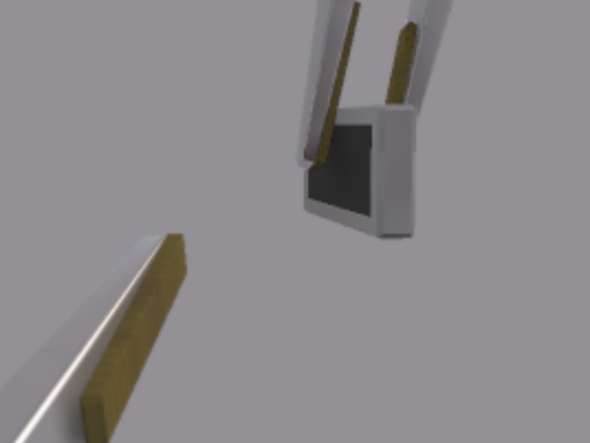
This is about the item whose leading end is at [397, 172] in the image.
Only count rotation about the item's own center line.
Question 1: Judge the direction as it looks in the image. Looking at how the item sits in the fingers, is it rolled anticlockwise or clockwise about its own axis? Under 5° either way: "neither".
Anticlockwise
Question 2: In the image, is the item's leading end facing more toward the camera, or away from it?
Toward
